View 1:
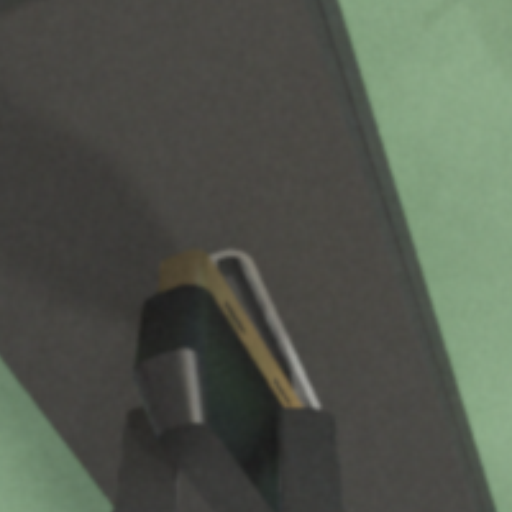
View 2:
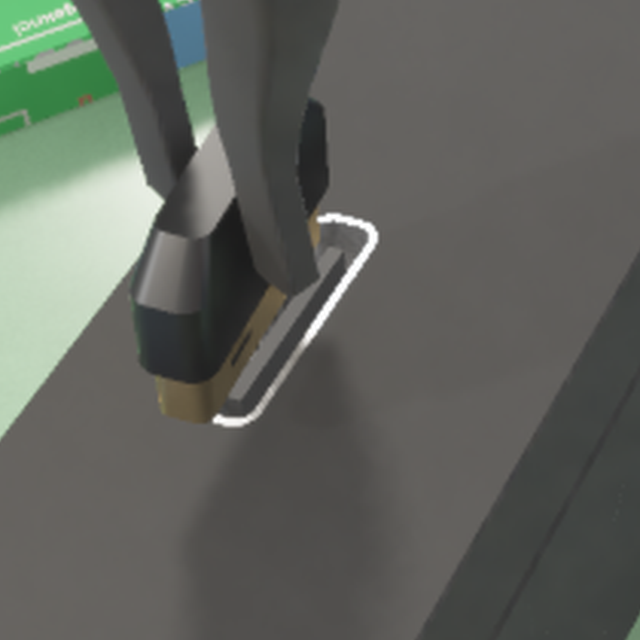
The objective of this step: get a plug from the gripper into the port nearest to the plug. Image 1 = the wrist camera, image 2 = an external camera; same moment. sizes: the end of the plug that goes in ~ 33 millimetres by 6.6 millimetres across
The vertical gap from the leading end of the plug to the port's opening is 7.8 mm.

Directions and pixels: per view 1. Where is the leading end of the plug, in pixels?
x=237, y=343
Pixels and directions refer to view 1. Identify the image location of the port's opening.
x=258, y=349
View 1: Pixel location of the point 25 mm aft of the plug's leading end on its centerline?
x=229, y=490
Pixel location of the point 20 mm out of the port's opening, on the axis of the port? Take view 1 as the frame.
x=263, y=450
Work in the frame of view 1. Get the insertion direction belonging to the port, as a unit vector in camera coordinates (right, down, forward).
[0.00, -0.75, 0.66]
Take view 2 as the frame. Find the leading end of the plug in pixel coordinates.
x=242, y=319
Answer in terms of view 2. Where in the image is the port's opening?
x=285, y=316
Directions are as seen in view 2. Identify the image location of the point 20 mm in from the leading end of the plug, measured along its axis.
x=230, y=193
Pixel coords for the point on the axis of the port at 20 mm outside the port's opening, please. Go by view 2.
x=262, y=193
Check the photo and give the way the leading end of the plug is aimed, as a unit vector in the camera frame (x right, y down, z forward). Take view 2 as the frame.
[-0.07, 0.69, 0.72]
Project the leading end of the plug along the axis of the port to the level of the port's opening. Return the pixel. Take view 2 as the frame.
x=252, y=366
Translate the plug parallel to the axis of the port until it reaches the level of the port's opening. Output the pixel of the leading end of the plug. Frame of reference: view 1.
x=236, y=306
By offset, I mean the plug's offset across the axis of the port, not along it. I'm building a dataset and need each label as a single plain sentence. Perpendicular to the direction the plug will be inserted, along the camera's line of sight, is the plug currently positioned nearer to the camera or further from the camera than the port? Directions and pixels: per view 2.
It is positioned nearer to the camera.
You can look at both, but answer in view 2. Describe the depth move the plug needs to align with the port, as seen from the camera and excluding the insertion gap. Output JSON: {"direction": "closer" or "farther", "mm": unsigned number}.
{"direction": "farther", "mm": 7.0}
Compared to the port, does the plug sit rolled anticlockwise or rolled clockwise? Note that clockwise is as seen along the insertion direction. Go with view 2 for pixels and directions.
Anticlockwise
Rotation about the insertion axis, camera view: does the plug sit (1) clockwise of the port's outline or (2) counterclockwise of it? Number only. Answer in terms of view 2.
2
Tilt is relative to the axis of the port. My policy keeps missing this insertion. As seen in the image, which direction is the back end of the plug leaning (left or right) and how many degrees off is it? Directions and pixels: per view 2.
Right, 4 degrees
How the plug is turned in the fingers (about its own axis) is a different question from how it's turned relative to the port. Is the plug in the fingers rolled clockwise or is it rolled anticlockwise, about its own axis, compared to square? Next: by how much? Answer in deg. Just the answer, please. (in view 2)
Anticlockwise, 27°
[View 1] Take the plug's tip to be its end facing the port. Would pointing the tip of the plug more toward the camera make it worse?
Yes
